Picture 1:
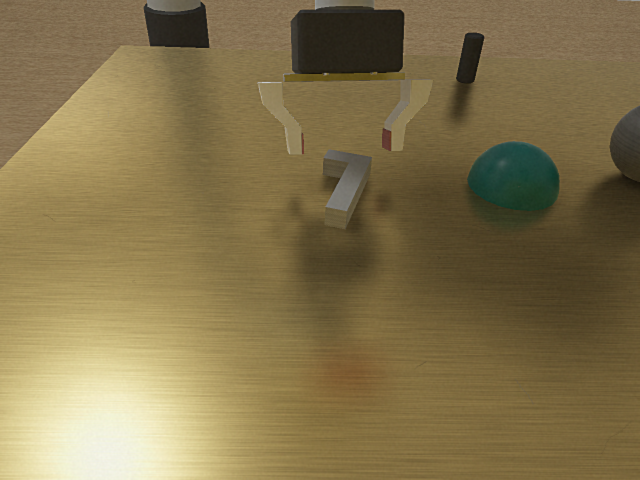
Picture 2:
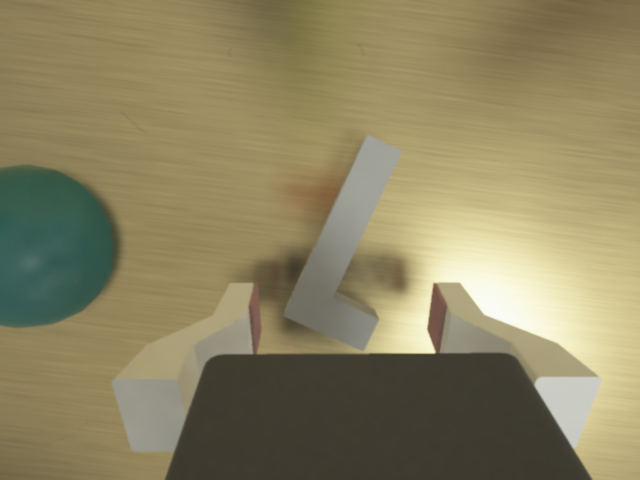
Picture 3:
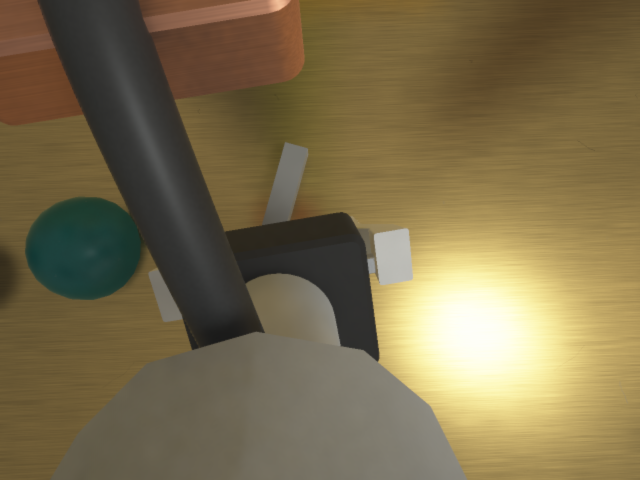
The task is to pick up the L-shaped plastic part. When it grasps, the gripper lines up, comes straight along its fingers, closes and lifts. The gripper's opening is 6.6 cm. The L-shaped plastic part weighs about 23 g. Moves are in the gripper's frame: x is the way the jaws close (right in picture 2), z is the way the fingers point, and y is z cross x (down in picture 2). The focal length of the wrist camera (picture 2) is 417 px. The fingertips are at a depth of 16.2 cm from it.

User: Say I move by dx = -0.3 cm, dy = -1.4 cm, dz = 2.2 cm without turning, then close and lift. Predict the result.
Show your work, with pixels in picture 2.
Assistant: Open fingertips: [256, 249] and [412, 248]
Their height above the table: 1.0 cm
Way in: clear.
The fingers overlap it by 1.0 cm from their tips.
Width at the pads: 2.7 cm
Once gripped, the pads press on it head-on.
Weight: about 23 g
Center of mass: [341, 251]
The pads can hold that.
Answer: It's held firmly, and lifts cleanly.
